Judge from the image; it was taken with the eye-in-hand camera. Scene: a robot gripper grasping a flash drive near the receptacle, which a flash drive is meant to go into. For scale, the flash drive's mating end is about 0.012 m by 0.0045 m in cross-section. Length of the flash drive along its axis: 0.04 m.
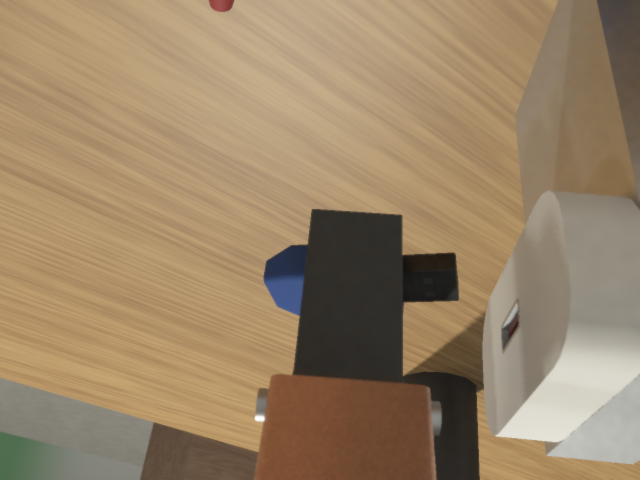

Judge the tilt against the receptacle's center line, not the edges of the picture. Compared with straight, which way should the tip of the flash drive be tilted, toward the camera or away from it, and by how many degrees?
Away from the camera, 12°
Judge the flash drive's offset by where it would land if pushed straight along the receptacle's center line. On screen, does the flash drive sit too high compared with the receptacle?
Yes
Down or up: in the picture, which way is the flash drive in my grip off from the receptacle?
up
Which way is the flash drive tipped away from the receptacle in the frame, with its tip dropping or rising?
rising
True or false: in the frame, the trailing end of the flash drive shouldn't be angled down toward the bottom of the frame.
True
